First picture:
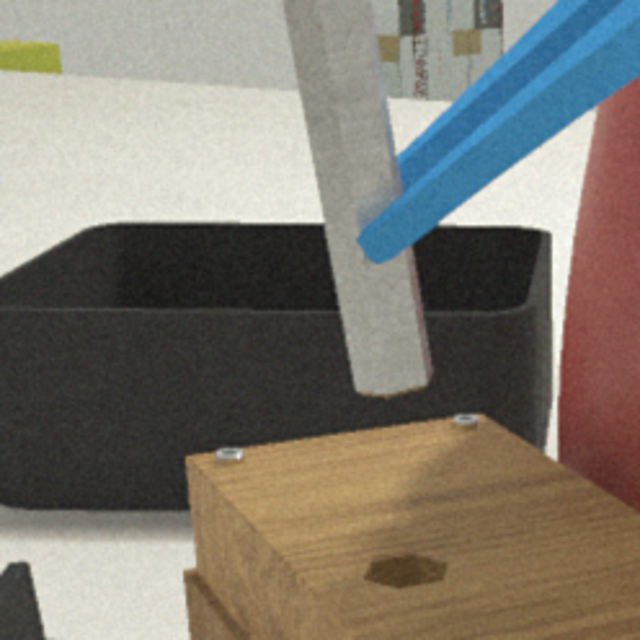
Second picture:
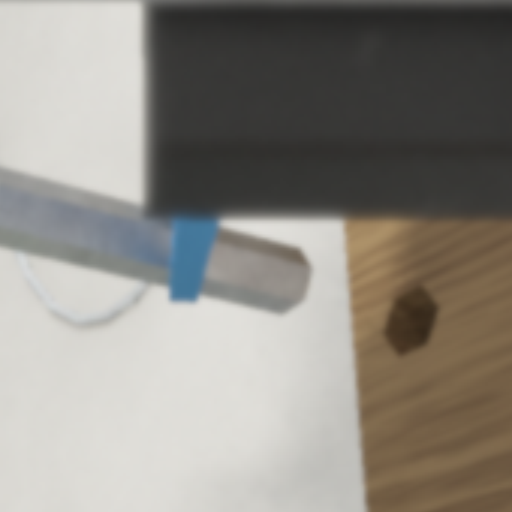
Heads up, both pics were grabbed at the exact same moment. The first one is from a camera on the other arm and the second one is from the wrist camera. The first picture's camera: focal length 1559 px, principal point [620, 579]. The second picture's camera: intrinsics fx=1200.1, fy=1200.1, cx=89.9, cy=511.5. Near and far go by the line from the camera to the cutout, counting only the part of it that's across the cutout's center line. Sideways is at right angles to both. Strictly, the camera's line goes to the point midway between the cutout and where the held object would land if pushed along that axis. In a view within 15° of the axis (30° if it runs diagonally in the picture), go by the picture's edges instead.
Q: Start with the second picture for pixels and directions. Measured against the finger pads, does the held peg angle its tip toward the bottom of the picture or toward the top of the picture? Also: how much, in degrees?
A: 0.0°

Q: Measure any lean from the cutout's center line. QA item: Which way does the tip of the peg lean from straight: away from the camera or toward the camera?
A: The tip leans 6.7° toward the camera.

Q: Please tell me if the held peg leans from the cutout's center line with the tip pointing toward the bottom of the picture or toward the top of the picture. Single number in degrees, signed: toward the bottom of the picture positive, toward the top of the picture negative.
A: -3.1
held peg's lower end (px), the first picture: [395, 386]
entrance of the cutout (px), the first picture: [406, 571]
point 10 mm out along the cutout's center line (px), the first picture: [402, 498]
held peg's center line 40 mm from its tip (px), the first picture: [335, 47]
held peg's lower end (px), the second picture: [295, 282]
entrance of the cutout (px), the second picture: [410, 321]
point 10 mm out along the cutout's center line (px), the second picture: [365, 306]
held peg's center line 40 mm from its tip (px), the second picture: [50, 220]
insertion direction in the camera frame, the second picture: [0.83, 0.14, 0.53]
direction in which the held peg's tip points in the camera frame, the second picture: [0.90, 0.13, 0.42]
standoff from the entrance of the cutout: 24.6 mm
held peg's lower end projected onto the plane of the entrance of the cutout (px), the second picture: [409, 320]
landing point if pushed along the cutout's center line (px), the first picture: [404, 570]
